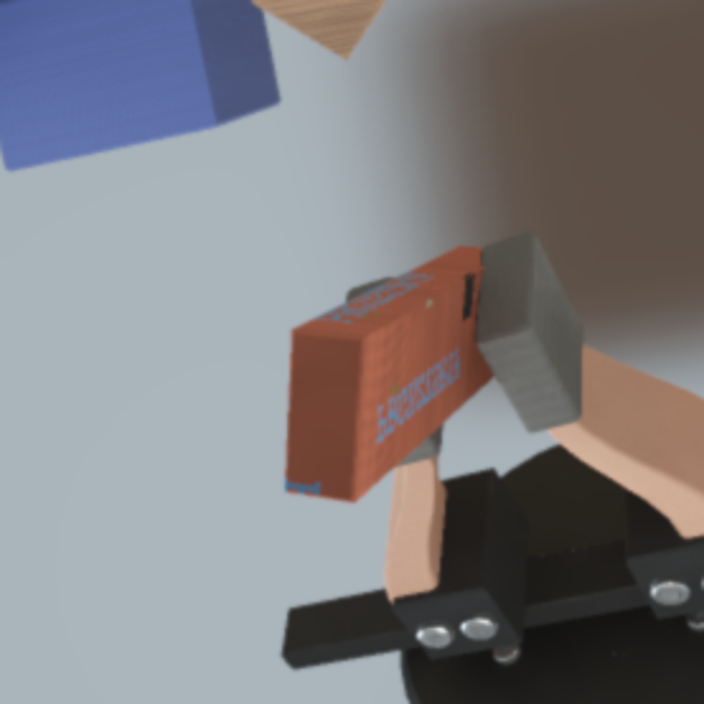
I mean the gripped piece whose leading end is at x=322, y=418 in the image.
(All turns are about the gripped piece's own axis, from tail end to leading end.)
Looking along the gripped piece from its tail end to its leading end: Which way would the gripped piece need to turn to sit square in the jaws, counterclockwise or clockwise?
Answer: Clockwise
